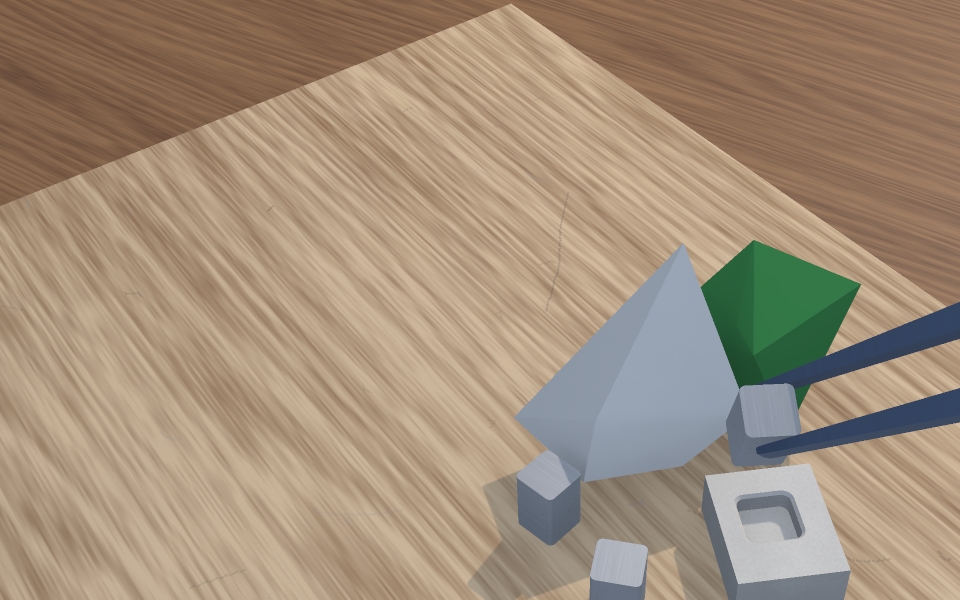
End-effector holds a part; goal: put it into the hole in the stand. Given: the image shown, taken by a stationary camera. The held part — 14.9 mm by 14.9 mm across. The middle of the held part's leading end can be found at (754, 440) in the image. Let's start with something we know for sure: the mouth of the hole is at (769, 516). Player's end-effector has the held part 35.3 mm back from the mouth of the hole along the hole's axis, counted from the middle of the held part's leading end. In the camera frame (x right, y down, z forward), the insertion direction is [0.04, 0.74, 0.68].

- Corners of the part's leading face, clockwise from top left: (724, 417), (777, 414), (785, 464), (732, 467)
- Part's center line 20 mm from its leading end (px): (768, 413)
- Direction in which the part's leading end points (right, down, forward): [0.00, 0.45, 0.89]
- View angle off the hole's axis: 39°
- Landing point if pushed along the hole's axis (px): (743, 519)
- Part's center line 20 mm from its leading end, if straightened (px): (761, 391)
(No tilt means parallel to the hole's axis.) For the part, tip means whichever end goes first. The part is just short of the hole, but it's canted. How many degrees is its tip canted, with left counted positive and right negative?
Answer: +8°
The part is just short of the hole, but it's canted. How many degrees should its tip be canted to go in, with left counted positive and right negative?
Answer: -8°
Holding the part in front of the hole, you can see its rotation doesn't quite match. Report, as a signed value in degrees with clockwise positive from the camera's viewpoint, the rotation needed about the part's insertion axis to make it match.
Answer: -4 degrees
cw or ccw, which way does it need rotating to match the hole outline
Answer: ccw
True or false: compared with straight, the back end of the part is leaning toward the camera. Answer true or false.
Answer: true
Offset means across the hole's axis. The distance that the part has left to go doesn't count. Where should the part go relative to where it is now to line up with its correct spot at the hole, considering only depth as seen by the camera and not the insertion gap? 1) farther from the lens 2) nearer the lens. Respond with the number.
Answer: 1
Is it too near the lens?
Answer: Yes
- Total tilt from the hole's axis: 21°
